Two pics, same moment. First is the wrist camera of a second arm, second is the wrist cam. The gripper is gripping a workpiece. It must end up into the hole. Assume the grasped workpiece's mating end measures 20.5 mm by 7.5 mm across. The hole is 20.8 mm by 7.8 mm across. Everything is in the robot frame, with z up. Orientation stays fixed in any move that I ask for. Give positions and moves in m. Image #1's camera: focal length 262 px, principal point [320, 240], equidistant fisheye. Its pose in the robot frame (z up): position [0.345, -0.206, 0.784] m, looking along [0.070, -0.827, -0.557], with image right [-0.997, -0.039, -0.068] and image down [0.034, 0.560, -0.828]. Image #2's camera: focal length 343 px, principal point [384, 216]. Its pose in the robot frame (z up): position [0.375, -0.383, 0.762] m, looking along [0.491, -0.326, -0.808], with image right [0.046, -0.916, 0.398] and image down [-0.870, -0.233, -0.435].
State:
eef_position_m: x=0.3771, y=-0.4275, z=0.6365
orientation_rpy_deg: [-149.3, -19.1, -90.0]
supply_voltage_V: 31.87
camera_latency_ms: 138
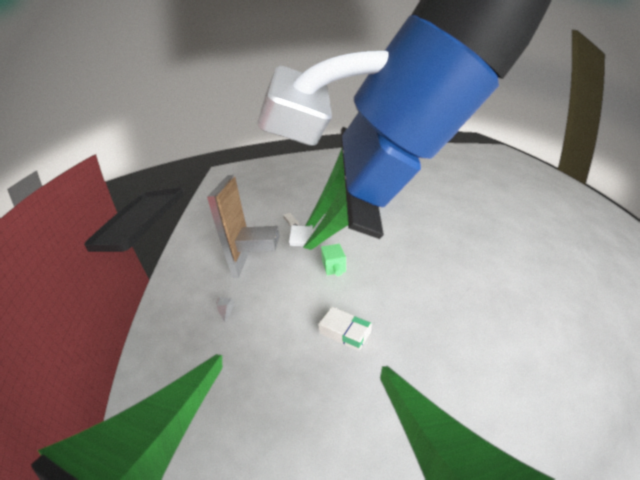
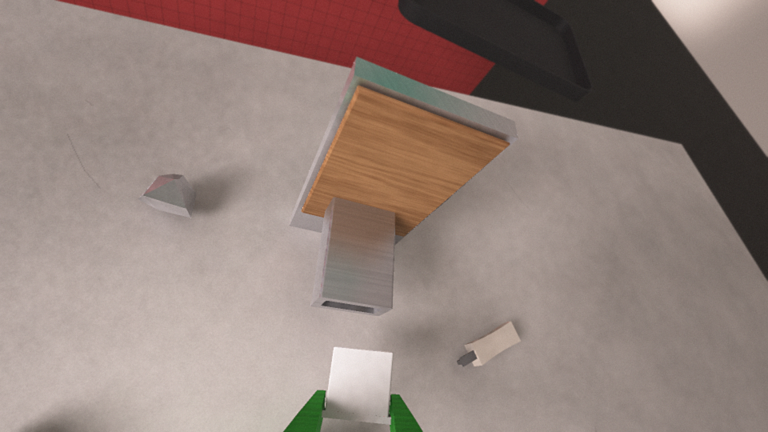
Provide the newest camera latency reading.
138 ms
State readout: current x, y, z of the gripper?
x=0.3771, y=-0.4275, z=0.6365
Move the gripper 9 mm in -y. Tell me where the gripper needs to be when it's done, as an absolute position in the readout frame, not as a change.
x=0.3771, y=-0.4365, z=0.6365
